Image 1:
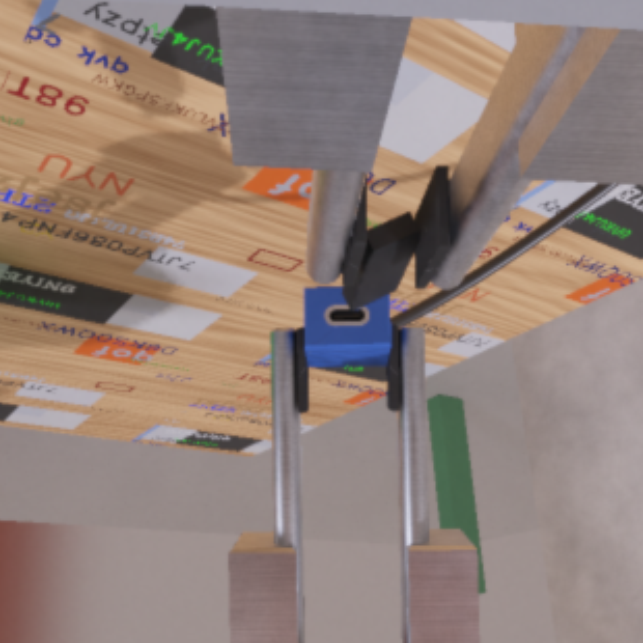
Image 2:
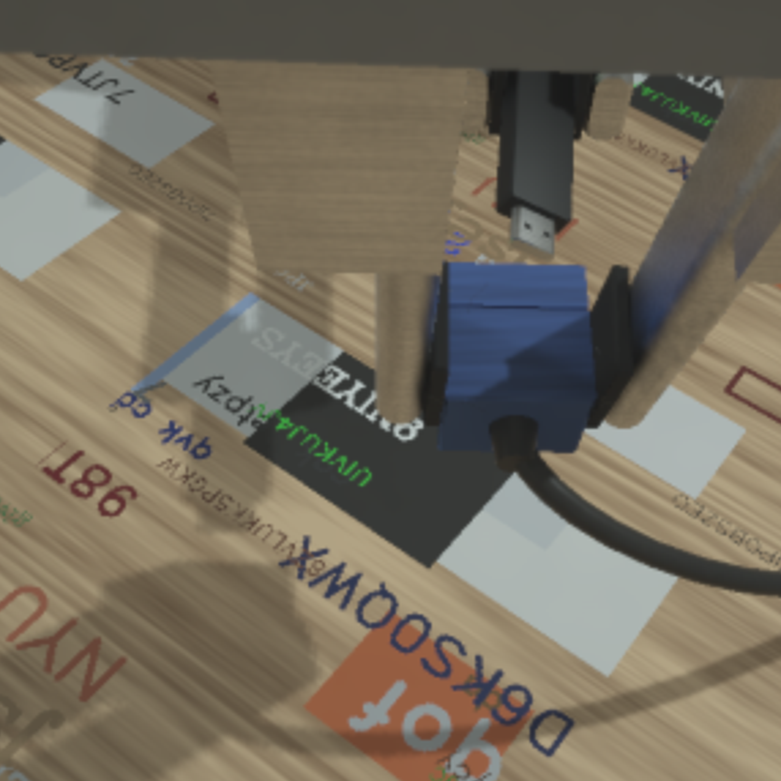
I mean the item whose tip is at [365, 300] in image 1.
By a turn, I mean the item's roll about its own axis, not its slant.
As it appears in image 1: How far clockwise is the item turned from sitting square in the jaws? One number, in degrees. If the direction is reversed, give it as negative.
-27.8
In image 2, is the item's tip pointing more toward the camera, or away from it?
Toward
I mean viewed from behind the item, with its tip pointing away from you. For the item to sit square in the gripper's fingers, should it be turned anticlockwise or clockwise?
Clockwise
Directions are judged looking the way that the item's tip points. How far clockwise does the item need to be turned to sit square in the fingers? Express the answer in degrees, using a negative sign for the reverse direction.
27.8
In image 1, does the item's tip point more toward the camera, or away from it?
Away
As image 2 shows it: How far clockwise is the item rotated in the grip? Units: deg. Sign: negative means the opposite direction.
27.8
